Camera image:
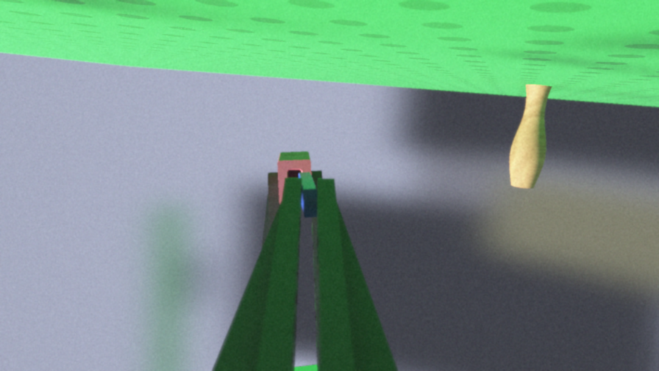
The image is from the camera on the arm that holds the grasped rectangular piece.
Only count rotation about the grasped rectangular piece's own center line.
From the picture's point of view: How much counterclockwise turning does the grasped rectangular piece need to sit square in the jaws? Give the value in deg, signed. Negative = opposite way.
-3.8
